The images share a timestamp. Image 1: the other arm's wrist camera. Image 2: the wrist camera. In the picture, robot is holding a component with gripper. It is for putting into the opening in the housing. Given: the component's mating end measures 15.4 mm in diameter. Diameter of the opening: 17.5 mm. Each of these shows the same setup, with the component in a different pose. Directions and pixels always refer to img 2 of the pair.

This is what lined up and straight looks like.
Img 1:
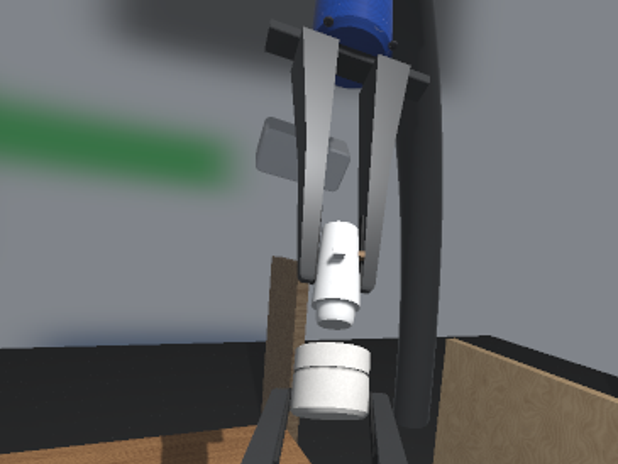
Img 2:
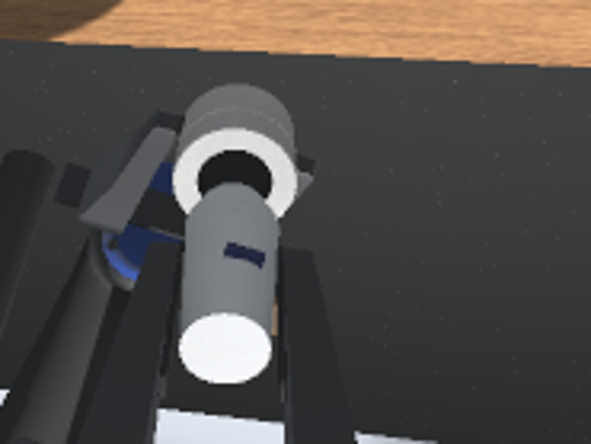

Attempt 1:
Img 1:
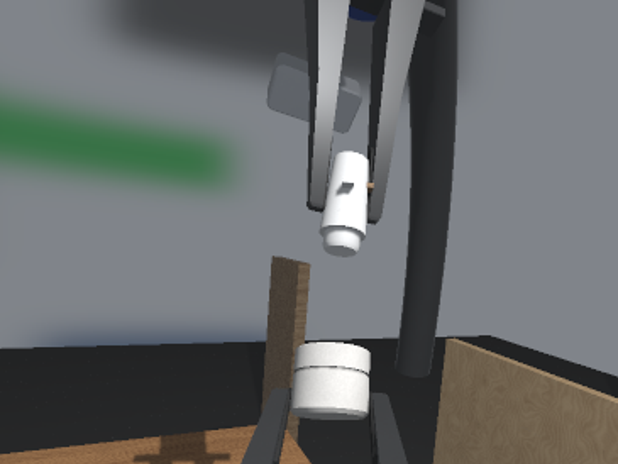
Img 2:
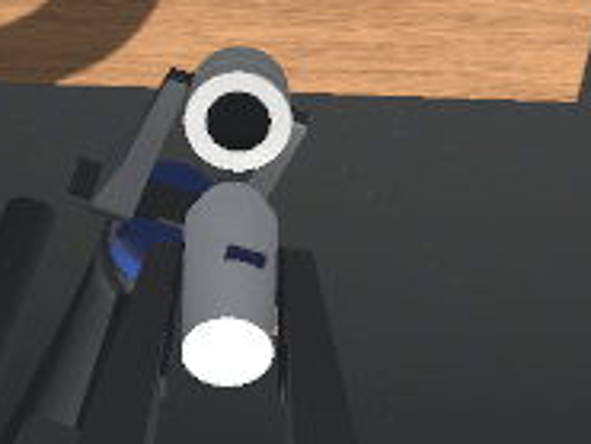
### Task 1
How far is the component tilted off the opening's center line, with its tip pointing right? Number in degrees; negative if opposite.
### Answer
-1
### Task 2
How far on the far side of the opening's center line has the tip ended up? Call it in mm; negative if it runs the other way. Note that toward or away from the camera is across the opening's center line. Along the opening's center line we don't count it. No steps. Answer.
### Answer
2.9
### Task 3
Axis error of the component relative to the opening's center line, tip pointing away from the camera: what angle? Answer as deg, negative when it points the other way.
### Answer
-7
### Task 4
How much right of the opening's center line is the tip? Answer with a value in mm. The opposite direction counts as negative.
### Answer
-0.3
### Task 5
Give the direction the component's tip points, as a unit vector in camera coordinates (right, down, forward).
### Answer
[-0.02, -0.45, 0.89]
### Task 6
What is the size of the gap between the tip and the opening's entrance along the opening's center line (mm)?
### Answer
42.1 mm

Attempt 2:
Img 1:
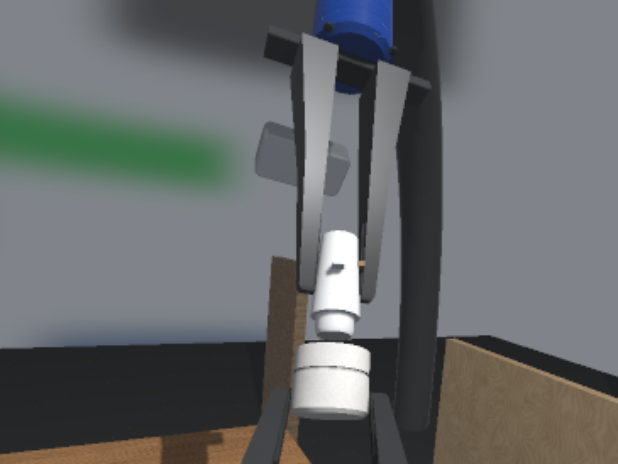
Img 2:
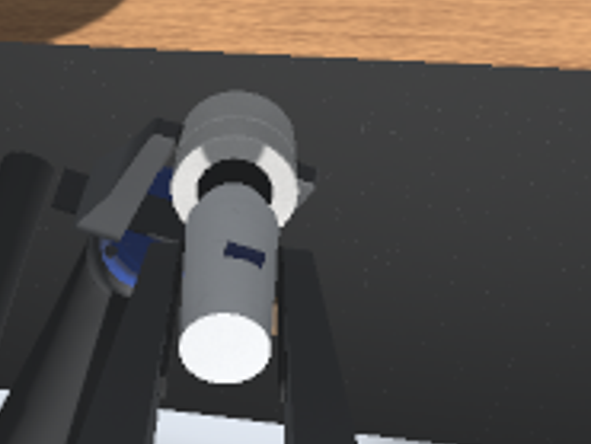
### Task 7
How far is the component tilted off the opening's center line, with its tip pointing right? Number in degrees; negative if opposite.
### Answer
0
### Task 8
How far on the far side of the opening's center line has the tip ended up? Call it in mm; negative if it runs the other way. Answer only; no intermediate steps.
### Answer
0.4
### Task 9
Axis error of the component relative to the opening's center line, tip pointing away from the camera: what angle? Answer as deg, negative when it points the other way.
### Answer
0
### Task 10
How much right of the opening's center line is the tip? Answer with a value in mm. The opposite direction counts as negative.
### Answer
0.0
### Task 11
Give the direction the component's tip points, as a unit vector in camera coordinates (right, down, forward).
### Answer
[0.00, -0.42, 0.91]
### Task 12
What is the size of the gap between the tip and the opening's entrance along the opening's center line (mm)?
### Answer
6.3 mm

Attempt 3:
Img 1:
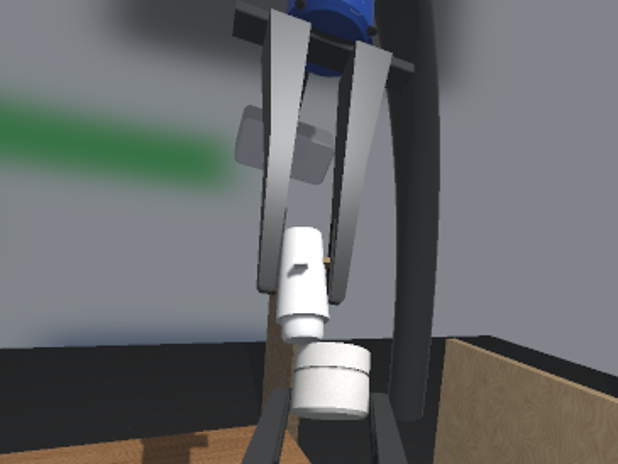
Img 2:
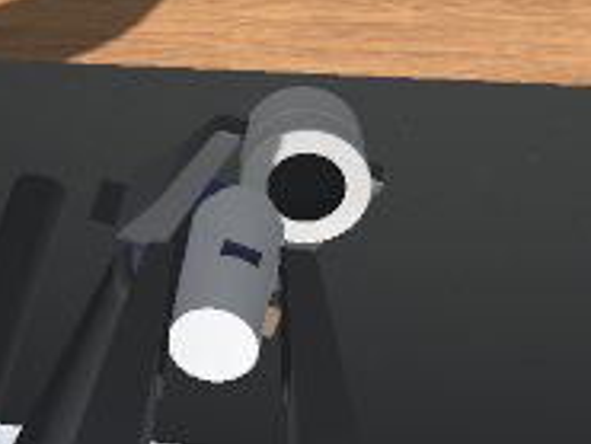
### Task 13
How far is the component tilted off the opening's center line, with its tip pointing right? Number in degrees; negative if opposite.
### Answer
6
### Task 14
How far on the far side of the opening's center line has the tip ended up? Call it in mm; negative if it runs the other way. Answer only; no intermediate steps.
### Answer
4.8
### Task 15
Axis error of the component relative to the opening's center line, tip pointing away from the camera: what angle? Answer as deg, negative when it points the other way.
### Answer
0
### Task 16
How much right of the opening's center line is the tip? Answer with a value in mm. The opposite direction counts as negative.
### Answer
-14.0
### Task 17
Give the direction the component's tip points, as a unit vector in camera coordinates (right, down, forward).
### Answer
[0.09, -0.39, 0.91]
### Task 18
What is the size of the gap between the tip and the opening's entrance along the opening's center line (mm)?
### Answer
1.2 mm

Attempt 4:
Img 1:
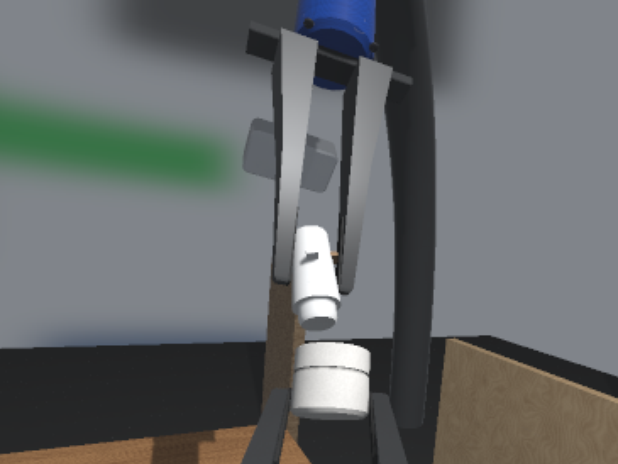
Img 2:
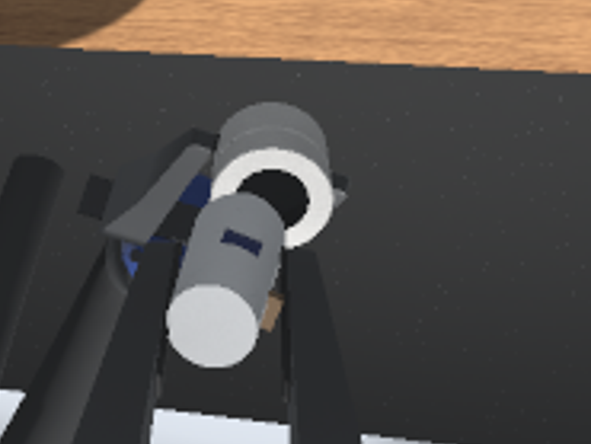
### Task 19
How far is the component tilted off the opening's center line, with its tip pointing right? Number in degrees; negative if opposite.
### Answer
6
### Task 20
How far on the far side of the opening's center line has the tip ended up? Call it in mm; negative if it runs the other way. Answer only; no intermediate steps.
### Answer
-1.6
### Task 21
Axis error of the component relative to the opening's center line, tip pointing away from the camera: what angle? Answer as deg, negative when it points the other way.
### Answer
10
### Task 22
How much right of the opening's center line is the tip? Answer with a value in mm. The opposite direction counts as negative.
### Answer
-6.2
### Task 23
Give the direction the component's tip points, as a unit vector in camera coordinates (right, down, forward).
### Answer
[0.11, -0.25, 0.96]
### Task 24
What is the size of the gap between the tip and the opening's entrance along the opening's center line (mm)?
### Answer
10.7 mm
